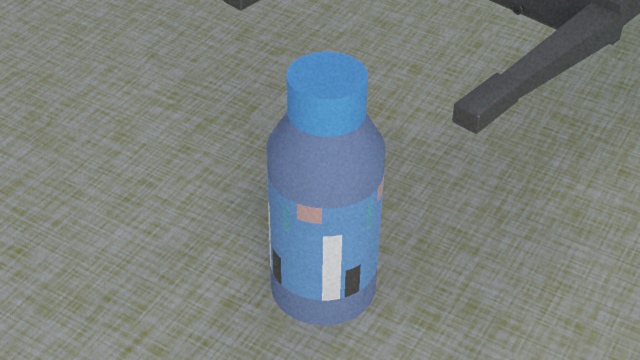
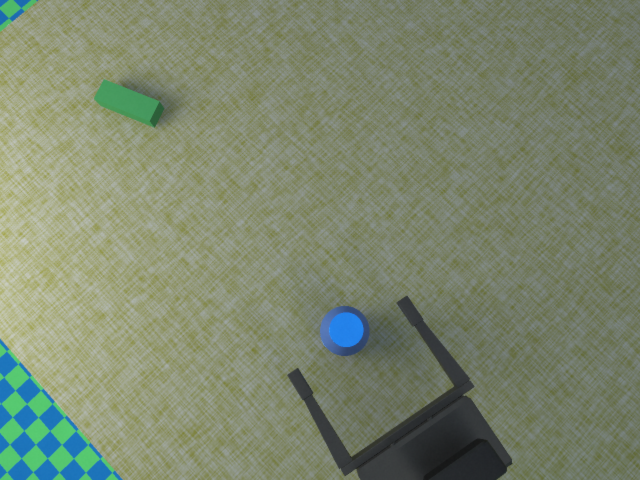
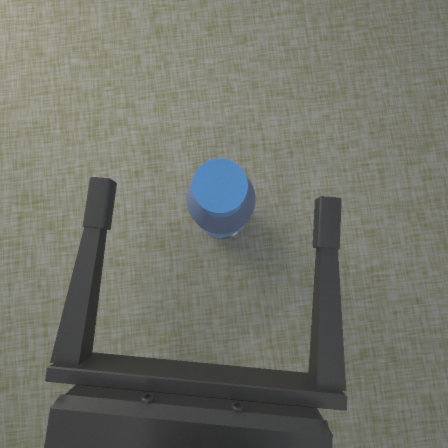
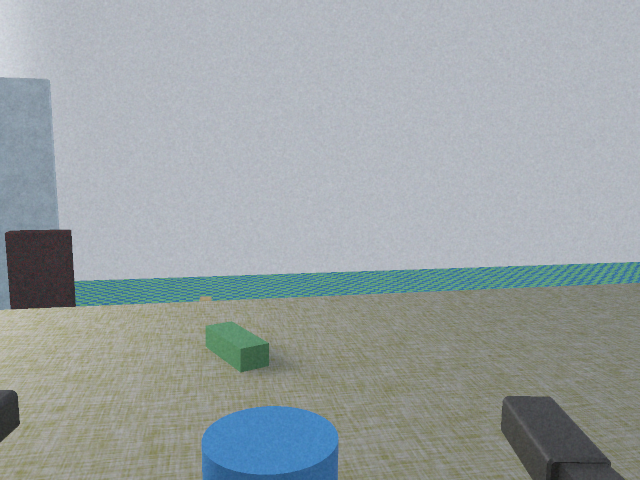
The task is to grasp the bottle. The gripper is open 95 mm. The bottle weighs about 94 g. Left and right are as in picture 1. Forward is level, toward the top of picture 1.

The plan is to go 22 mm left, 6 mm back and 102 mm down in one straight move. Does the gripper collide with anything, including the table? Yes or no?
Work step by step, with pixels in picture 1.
Path of the gripper's tip: [339, 53] to [279, 271]
Height above the table: 114 mm to 12 mm
After 89 mm, the body of the gripper hits the table at [494, 126].
Answer: Yes
